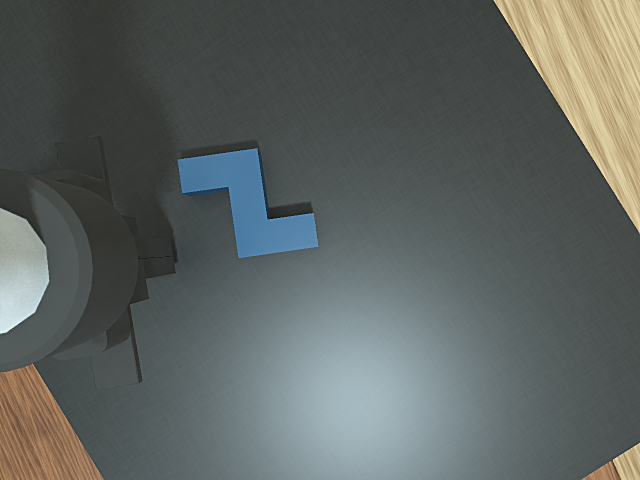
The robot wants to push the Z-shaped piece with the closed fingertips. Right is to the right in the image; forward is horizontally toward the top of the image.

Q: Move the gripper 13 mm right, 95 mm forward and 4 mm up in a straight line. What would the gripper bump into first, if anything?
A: The Z-shaped piece
